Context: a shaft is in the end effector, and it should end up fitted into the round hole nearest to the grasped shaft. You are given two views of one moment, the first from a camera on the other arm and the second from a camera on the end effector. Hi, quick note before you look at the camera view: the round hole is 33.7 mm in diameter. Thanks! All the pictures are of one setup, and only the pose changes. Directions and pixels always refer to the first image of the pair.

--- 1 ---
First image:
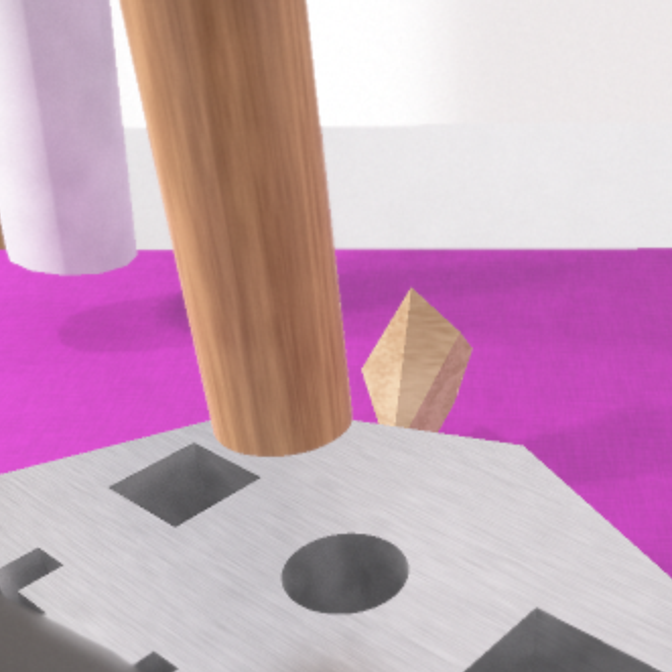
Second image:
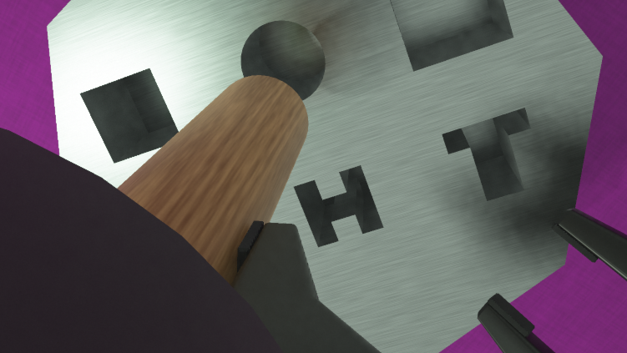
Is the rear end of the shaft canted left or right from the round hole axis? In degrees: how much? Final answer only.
Left, 0.5°

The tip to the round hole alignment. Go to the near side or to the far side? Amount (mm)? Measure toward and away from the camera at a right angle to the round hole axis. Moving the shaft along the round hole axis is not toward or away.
Far side, 2.4 mm

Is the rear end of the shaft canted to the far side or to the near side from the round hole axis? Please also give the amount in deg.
Far side, 1.8°

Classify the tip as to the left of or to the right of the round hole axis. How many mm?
Left, 9.9 mm

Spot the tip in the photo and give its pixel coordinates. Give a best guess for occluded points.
(283, 421)

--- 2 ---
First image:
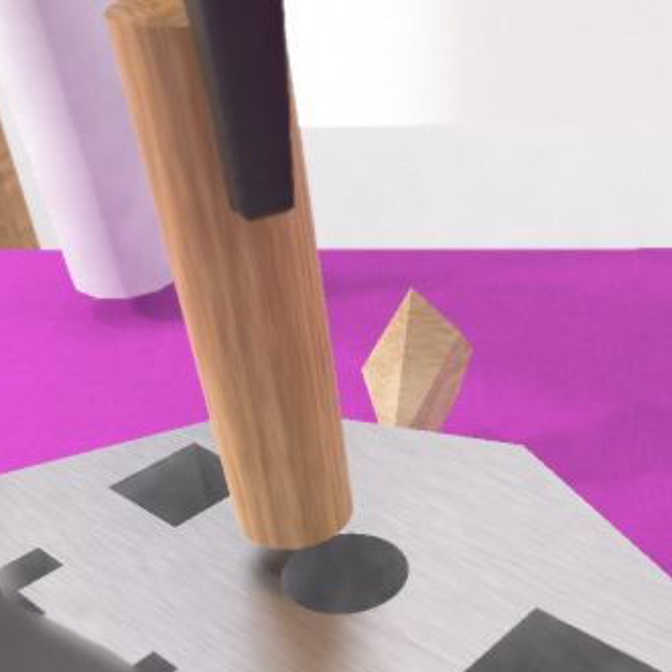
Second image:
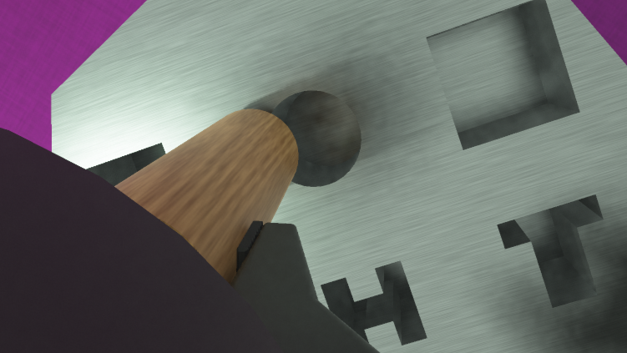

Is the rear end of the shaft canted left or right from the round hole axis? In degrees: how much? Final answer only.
Left, 1.9°

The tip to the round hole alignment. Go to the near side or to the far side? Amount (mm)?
Near side, 16.5 mm

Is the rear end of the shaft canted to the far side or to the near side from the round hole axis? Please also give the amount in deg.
Near side, 3.1°

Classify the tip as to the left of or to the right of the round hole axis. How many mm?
Left, 10.8 mm

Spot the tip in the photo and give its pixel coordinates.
(295, 510)

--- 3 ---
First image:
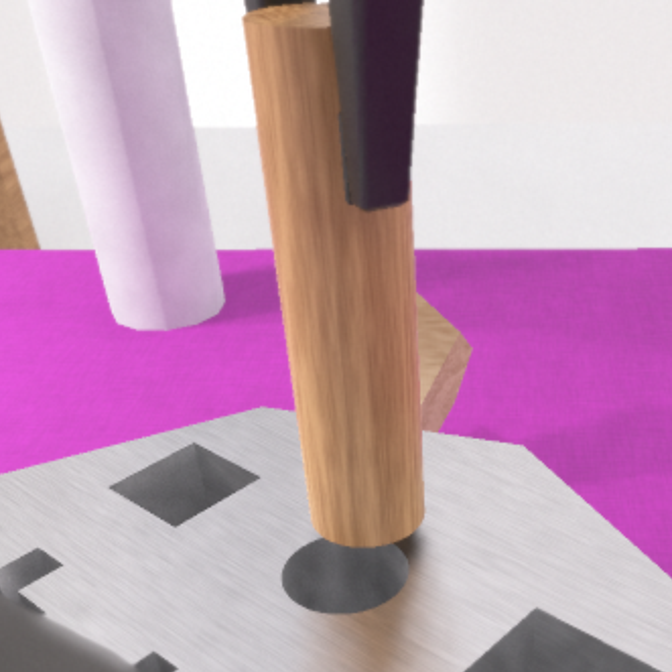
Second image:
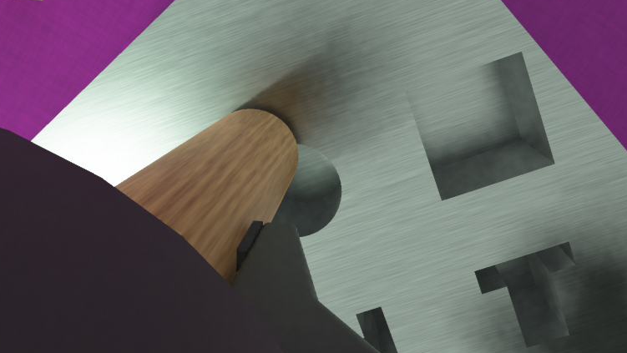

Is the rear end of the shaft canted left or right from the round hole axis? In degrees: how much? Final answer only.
Right, 0.1°

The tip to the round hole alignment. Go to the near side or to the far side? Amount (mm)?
Near side, 17.4 mm

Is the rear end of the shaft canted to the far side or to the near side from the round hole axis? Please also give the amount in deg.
Far side, 1.3°

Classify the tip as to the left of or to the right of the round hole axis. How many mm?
Right, 7.7 mm

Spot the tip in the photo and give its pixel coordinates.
(368, 513)

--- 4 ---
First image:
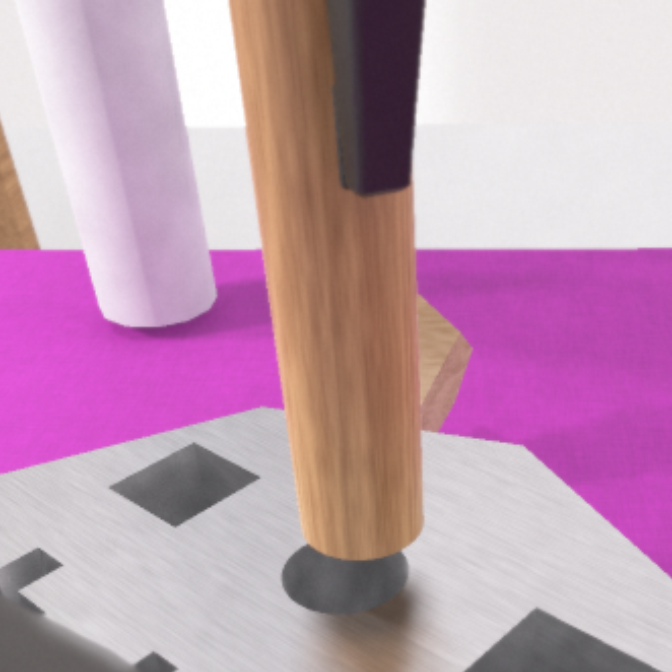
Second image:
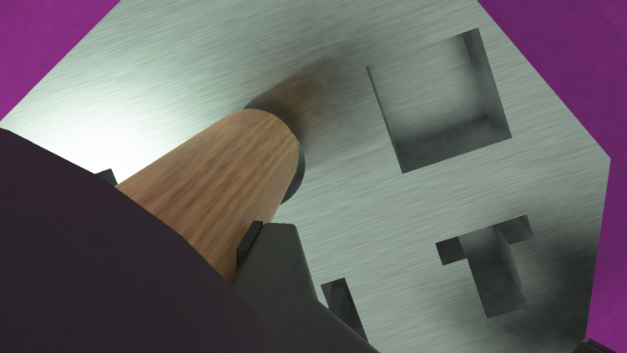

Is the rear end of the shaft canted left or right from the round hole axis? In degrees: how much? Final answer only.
Right, 0.5°

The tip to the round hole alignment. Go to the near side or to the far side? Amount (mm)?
Near side, 2.1 mm

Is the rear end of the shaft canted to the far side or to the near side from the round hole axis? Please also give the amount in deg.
Far side, 0.3°

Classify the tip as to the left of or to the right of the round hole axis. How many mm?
Right, 5.9 mm

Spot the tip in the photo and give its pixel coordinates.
(362, 522)

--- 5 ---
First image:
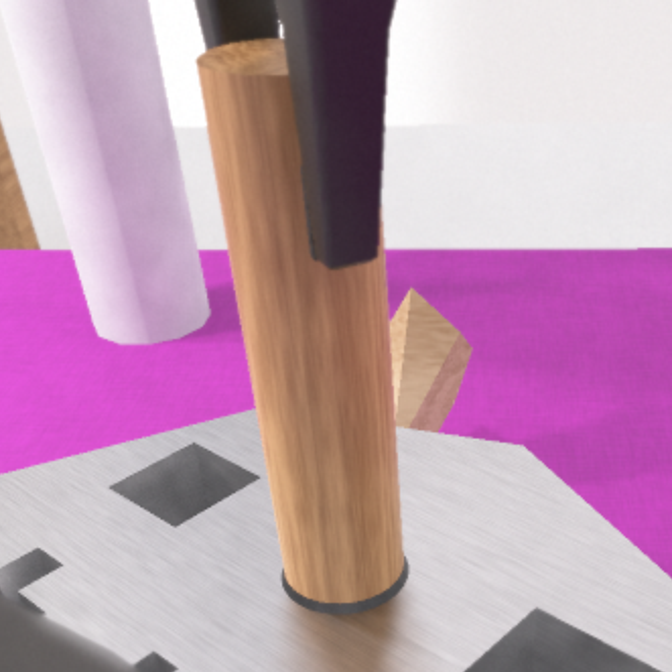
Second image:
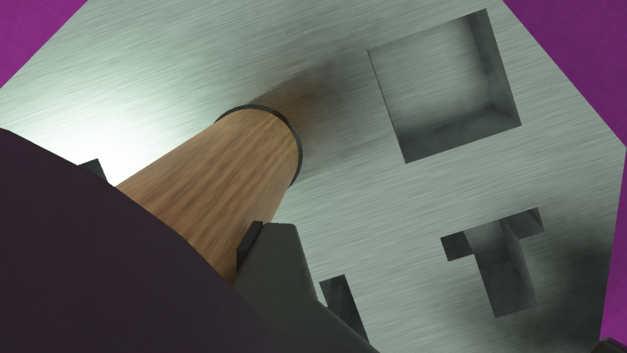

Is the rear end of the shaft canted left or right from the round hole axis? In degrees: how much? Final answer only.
0.0°

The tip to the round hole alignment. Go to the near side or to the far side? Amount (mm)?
0.0 mm

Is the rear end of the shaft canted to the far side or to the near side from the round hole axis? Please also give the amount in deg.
0.0°

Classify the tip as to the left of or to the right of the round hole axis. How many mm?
0.0 mm

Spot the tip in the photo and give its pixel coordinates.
(344, 563)

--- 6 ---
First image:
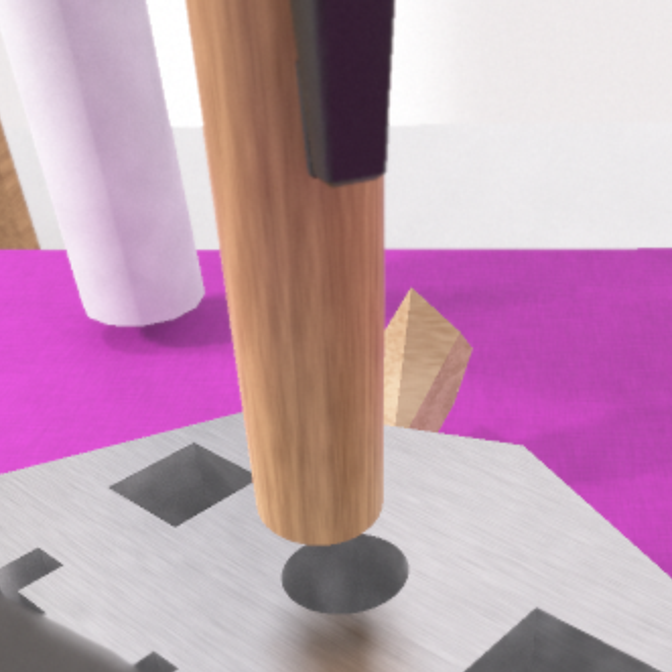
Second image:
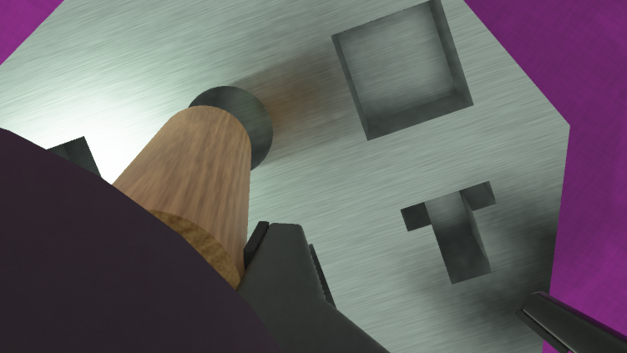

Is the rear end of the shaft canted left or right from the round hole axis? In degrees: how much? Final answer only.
Right, 2.7°

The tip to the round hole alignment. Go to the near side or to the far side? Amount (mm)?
Near side, 1.7 mm

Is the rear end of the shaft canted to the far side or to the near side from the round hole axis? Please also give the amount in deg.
Near side, 9.3°

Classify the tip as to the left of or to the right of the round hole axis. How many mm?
Left, 4.1 mm

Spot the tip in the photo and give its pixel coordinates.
(320, 499)
